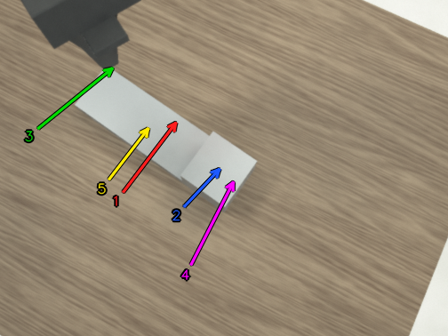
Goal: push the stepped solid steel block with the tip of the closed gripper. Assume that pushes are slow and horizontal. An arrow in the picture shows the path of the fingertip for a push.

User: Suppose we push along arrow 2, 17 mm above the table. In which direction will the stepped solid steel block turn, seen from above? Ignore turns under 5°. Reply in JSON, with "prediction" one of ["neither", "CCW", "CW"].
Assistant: {"prediction": "CCW"}
